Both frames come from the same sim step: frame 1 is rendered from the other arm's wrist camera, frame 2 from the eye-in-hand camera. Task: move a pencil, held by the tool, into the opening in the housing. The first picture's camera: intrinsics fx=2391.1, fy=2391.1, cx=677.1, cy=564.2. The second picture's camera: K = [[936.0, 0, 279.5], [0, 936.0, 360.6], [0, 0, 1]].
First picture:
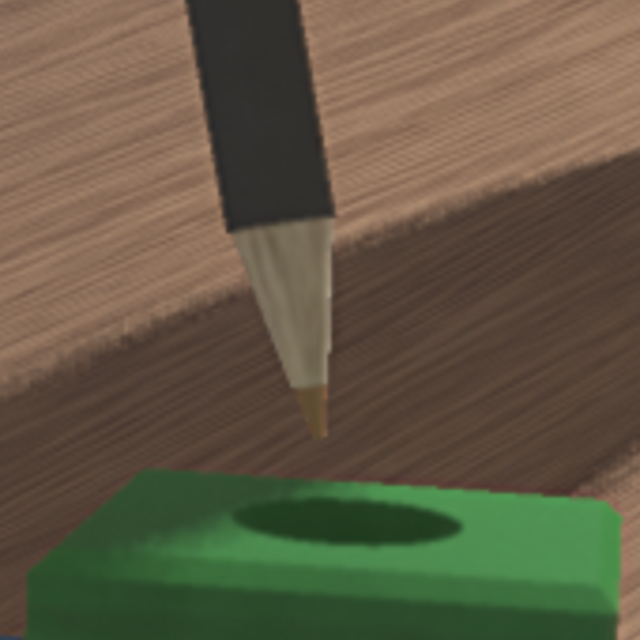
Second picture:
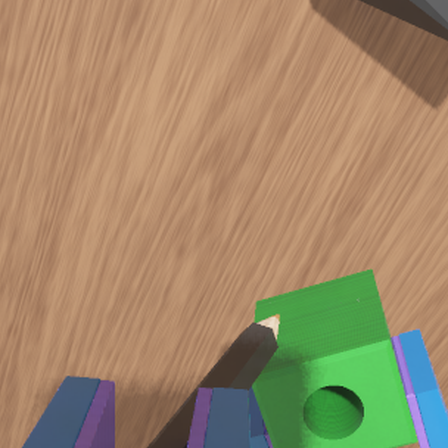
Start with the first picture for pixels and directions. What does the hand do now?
Swing the pencil's rear end 12.2° to the right and 6.8° toward the viewer, pivoting on its leading end. Move the pencil 2 mm to the right and 26 mm toward the viewer. Then slide it straight in.
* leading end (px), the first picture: [318, 438]
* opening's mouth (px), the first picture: [348, 521]
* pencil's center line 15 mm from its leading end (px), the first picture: [281, 221]
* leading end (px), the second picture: [277, 316]
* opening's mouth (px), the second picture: [333, 412]
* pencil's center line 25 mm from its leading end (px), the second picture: [243, 360]
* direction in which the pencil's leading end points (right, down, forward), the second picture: [0.25, -0.38, 0.89]
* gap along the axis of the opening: 0 mm
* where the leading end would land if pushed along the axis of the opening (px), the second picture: [277, 315]
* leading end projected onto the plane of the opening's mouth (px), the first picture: [318, 441]
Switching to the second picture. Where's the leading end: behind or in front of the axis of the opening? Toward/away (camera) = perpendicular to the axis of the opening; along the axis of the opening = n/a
in front
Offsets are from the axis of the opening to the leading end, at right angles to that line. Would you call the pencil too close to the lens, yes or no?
Yes
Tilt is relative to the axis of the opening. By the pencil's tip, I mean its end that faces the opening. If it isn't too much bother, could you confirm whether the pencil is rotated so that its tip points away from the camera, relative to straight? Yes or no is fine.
Yes
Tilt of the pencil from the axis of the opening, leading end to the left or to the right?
right
